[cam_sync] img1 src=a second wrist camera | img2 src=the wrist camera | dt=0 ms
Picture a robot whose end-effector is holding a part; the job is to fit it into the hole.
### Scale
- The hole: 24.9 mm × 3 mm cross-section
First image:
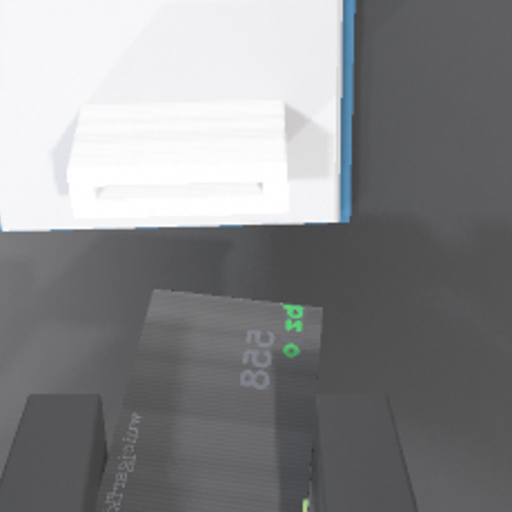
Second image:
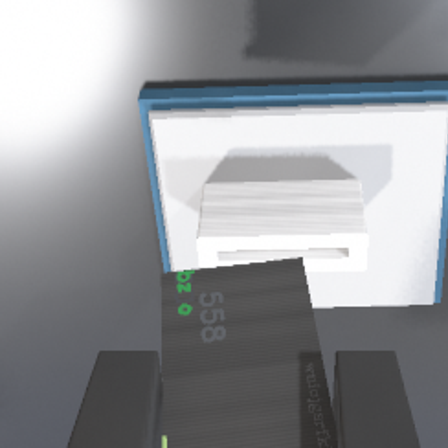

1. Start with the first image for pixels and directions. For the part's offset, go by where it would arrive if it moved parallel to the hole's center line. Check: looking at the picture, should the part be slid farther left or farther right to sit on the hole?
Farther left
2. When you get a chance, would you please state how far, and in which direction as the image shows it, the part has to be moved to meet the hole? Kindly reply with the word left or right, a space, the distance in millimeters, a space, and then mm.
left 9.1 mm
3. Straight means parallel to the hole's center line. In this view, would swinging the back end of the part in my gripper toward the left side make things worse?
Yes
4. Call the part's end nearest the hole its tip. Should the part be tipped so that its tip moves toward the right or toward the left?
Its tip should move toward the left.
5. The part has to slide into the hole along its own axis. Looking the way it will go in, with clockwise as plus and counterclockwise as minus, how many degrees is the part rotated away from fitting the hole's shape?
+2°
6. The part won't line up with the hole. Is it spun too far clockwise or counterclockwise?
It's spun 2° too far clockwise.
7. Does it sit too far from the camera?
Yes.
